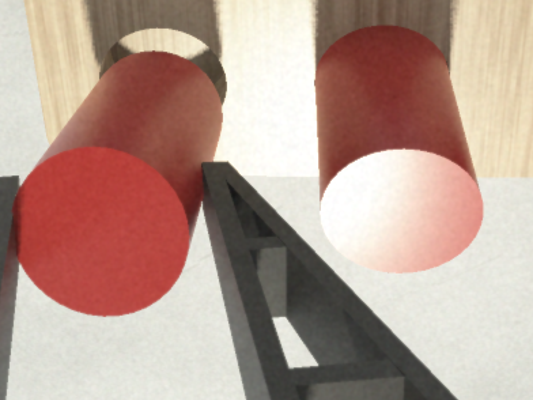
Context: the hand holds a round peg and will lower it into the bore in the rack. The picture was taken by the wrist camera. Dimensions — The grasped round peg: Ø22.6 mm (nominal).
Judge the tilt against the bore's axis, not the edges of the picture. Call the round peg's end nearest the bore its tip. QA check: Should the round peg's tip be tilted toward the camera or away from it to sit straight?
The tip should be tilted 16° toward the camera.
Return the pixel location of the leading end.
(156, 115)
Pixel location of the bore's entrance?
(162, 84)
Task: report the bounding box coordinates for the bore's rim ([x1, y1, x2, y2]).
[99, 28, 226, 136]
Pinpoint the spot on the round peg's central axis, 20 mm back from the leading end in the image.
(135, 157)
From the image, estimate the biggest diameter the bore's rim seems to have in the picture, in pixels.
128
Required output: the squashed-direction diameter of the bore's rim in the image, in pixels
107
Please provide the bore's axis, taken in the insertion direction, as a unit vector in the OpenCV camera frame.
[0.12, -0.49, 0.86]
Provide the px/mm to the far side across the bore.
4.7
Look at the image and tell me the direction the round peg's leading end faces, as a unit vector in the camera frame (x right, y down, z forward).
[0.15, -0.22, 0.96]
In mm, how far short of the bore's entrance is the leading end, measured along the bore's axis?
9.6 mm
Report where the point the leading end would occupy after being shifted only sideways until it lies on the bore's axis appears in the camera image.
(156, 115)
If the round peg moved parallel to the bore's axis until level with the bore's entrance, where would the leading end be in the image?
(162, 84)
